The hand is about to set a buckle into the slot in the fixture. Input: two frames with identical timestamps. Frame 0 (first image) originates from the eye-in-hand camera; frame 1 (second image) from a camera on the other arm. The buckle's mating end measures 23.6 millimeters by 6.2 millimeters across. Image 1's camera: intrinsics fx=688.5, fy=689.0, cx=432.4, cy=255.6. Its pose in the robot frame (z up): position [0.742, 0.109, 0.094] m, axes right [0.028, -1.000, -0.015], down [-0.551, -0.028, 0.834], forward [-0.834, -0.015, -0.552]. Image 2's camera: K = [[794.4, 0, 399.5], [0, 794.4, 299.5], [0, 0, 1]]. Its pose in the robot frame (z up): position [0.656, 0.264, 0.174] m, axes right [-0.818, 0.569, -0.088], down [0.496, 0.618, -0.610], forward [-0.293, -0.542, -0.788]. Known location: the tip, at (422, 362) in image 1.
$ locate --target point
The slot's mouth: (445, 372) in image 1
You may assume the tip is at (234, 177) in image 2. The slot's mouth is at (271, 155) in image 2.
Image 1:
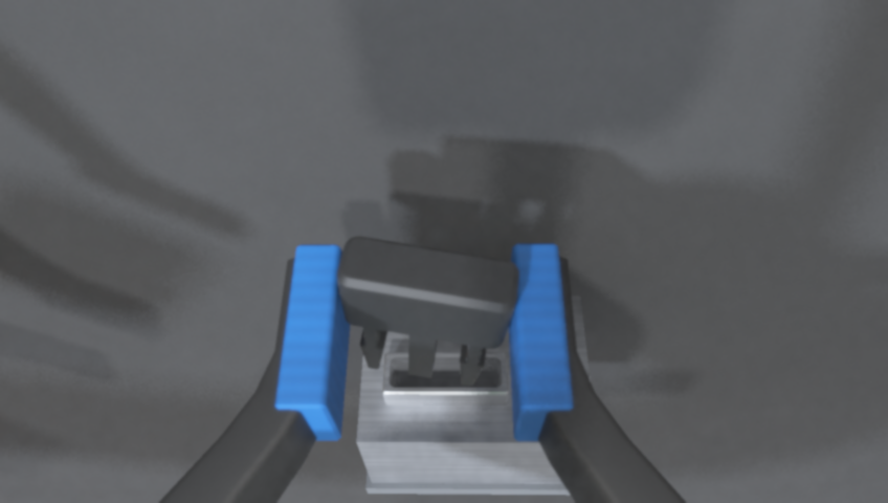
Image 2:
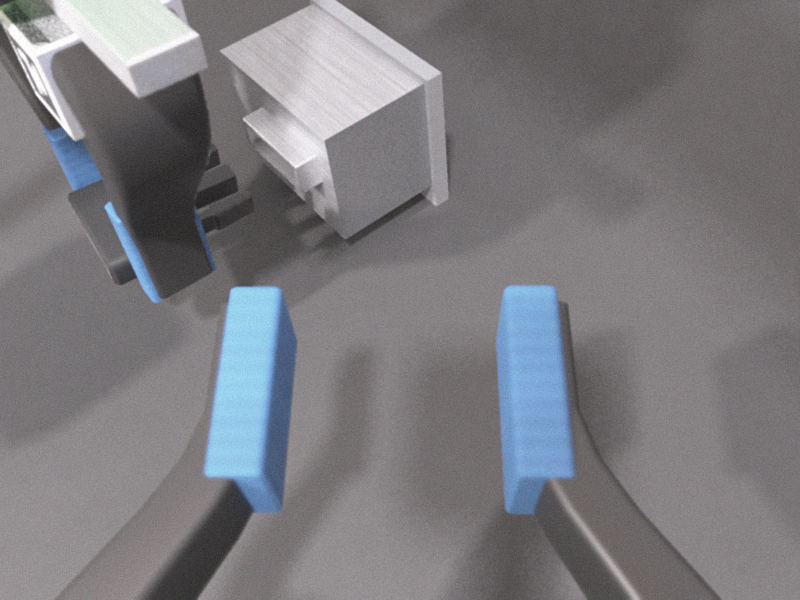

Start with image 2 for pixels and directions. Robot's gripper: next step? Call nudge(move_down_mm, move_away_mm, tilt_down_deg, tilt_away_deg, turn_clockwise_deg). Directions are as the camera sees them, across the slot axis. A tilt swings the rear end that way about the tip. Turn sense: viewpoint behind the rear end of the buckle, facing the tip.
nudge(-0.1, 5.9, 5, -1, -9)
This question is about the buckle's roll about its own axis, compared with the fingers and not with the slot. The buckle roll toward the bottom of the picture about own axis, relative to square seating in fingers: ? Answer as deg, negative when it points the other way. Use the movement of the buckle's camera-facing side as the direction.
9
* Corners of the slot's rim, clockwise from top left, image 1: (390, 357), (501, 357), (502, 387), (388, 387)
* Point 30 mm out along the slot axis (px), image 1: (442, 305)
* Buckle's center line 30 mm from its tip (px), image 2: (124, 225)
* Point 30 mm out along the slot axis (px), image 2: (174, 210)
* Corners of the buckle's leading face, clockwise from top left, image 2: (213, 142), (252, 196), (254, 211), (216, 159)
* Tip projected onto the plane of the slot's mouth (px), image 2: (277, 152)
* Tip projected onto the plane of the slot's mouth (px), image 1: (425, 388)
